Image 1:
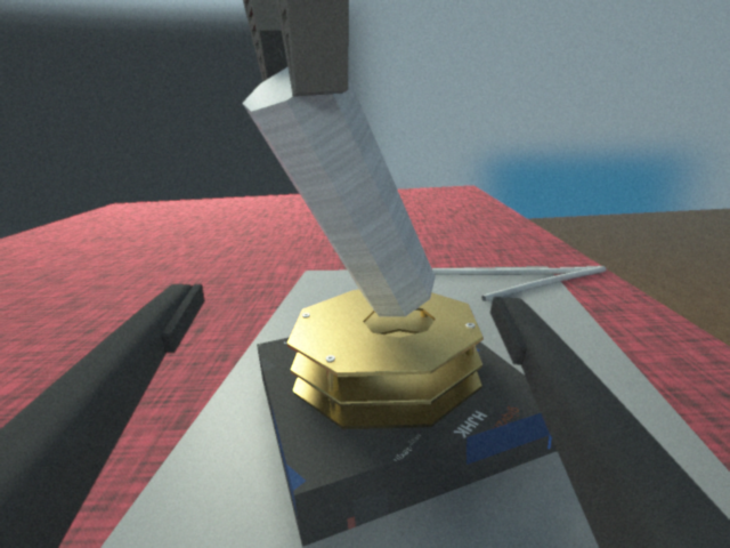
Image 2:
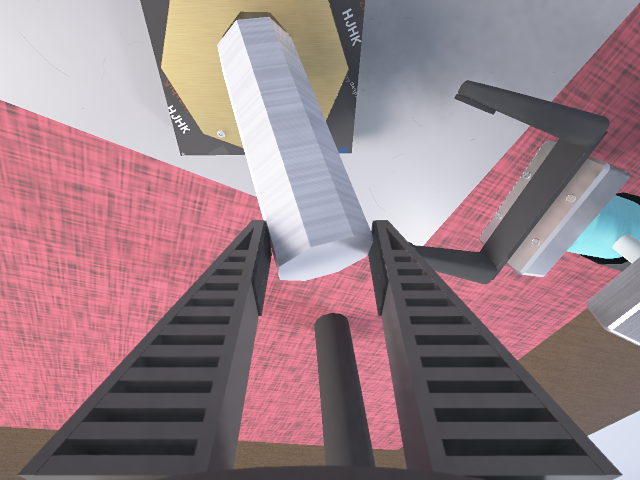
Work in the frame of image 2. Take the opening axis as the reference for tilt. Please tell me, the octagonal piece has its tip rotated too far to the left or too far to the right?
Too far to the left.
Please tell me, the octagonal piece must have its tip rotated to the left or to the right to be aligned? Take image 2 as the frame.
To the right.
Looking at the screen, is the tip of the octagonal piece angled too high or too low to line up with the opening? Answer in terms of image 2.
Too high
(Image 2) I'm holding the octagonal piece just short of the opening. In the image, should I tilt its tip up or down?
Down
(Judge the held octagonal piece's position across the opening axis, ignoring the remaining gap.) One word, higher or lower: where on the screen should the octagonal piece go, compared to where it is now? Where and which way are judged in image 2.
lower
